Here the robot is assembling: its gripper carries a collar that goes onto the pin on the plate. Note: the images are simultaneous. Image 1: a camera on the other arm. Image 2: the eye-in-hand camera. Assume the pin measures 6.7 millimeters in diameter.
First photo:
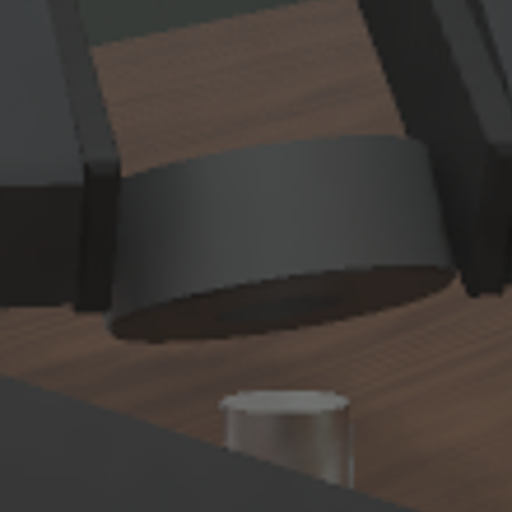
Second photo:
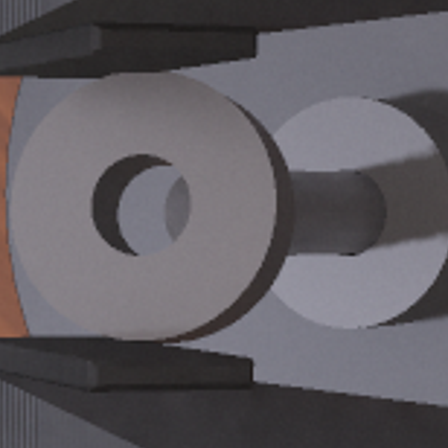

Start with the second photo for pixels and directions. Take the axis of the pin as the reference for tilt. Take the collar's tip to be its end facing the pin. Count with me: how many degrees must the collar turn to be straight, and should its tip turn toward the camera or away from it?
19 degrees, toward the camera.

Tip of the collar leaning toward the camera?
No

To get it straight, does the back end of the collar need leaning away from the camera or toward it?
Away from the camera

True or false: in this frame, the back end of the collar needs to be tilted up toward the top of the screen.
False

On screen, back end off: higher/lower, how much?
Higher, 5°

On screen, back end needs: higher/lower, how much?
Lower, 5°
